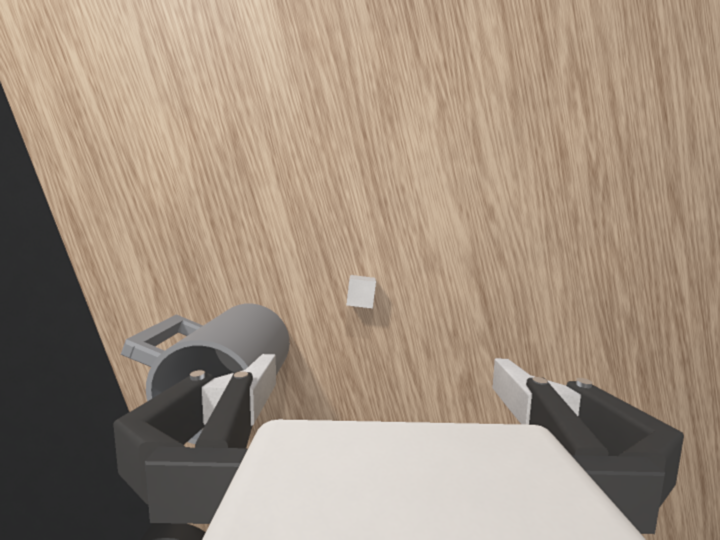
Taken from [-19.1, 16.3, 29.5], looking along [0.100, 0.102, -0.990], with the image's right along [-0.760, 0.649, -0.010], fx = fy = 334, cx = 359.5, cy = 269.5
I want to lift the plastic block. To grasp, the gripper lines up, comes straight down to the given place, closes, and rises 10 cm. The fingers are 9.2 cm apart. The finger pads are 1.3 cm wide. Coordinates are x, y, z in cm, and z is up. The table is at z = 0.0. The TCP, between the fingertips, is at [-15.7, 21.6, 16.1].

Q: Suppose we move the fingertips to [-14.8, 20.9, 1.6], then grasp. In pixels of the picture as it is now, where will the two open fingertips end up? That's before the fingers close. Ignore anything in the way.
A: [306, 294] and [414, 296]

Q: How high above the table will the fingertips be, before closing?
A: 1.6 cm

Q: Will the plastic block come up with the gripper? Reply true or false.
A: true

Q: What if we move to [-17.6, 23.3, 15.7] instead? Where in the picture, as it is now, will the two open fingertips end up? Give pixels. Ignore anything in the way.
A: [335, 366] and [548, 370]

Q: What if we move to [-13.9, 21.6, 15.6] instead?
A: [249, 389] and [457, 393]

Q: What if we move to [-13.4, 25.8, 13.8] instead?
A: [309, 435] and [489, 439]

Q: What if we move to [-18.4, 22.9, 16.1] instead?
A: [344, 352] and [564, 356]

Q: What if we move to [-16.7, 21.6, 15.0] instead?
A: [298, 345] and [501, 348]

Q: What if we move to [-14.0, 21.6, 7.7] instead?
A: [289, 330] and [424, 333]

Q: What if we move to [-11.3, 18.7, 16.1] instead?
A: [154, 382] and [369, 387]

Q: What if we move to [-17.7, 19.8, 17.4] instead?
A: [272, 316] and [519, 321]
